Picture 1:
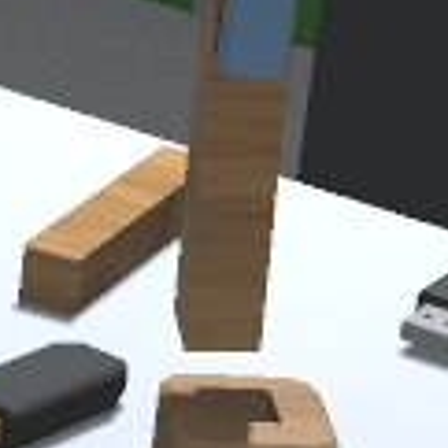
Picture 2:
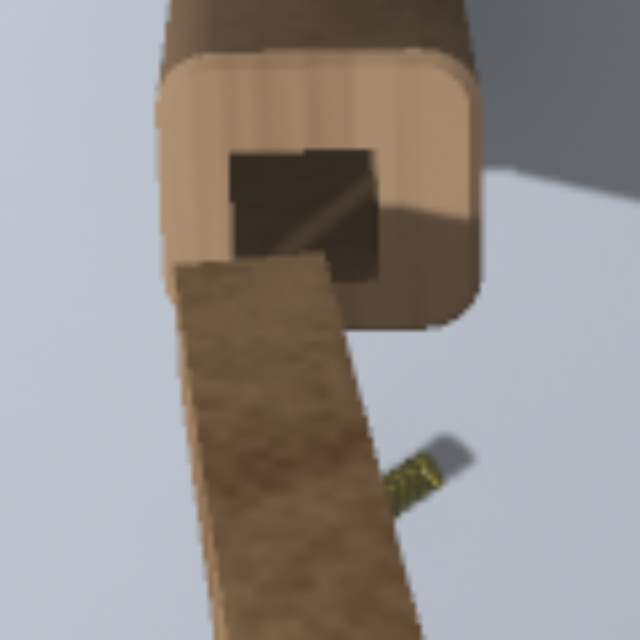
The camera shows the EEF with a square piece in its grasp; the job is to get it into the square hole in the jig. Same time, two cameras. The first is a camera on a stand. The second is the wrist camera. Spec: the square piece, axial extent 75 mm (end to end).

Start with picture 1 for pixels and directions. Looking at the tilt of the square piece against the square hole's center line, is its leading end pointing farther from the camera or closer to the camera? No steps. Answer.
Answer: farther

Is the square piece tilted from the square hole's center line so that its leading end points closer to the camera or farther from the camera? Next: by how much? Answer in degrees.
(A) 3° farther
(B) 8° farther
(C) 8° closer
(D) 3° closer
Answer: B

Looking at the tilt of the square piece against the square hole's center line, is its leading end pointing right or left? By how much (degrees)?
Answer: right, 2°

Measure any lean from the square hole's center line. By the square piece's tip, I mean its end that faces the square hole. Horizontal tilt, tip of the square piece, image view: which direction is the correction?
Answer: Left

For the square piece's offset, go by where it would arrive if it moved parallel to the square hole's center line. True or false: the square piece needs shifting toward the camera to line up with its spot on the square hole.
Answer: True

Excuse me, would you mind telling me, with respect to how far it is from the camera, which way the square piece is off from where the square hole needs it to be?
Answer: Too far from the camera

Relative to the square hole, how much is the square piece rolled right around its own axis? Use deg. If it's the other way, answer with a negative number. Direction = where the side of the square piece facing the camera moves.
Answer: 0

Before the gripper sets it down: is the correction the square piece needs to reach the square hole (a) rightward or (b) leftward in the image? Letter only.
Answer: a
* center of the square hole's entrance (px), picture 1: [237, 404]
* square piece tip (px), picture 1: [216, 333]
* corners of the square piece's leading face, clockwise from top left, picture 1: [177, 315], [246, 315], [256, 351], [186, 352]
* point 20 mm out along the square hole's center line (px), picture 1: [252, 298]
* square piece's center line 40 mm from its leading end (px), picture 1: [236, 128]
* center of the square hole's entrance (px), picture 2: [304, 216]
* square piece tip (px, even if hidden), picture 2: [251, 319]
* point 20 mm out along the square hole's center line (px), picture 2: [305, 327]
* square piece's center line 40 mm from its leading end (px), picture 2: [309, 621]
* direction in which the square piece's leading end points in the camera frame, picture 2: [-0.05, -0.38, 0.92]
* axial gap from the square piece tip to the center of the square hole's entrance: 11 mm
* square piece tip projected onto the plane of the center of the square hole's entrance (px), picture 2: [253, 259]
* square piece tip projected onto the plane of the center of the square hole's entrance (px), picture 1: [208, 391]

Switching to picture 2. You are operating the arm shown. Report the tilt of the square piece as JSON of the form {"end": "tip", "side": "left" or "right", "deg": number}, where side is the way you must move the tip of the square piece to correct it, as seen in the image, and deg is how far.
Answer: {"end": "tip", "side": "right", "deg": 7}

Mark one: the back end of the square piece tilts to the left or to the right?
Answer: right

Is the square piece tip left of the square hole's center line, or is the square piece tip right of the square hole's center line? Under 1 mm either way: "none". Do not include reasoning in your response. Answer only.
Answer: left
